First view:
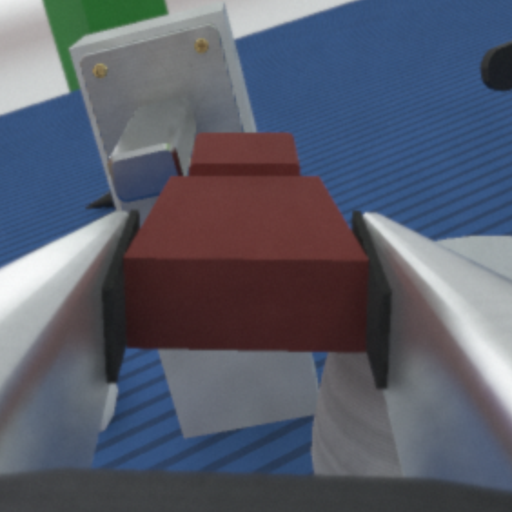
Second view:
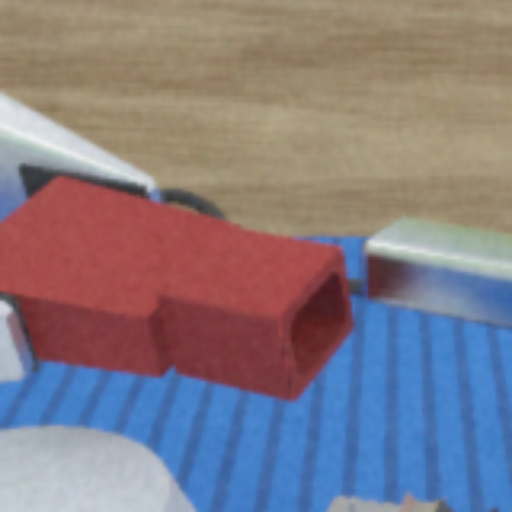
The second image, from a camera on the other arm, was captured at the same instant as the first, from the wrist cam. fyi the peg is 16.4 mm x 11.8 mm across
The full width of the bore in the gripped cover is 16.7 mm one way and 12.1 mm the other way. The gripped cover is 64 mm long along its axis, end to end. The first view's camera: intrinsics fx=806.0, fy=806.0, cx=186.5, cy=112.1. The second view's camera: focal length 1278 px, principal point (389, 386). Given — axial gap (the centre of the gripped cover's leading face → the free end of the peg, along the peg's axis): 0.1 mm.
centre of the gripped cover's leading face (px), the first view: (244, 169)
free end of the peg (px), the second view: (382, 258)

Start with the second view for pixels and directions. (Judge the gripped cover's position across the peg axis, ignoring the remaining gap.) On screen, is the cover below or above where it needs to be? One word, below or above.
below

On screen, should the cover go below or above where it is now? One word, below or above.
above
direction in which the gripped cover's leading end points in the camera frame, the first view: [0.07, -0.25, 0.97]

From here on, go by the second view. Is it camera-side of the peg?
Yes.

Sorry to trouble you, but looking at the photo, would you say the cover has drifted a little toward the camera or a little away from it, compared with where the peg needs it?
toward
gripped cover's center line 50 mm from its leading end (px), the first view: (244, 265)
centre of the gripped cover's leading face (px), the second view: (319, 324)
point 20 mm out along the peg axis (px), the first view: (133, 206)
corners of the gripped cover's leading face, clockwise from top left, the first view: (195, 132), (293, 132), (292, 205), (196, 205)
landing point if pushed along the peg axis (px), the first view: (244, 169)

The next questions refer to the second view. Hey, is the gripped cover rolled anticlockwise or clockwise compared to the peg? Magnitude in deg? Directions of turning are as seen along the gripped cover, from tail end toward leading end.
clockwise, 13.4°
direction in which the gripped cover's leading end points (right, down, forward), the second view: [0.89, 0.20, -0.40]
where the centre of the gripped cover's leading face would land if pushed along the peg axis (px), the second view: (320, 324)
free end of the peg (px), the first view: (145, 174)

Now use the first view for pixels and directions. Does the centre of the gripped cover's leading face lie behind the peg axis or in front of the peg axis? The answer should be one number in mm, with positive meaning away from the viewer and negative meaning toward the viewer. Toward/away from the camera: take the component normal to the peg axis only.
-5.6

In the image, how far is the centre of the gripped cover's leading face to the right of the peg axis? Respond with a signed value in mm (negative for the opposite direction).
+21.7

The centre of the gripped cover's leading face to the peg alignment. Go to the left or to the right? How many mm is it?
left, 21.7 mm
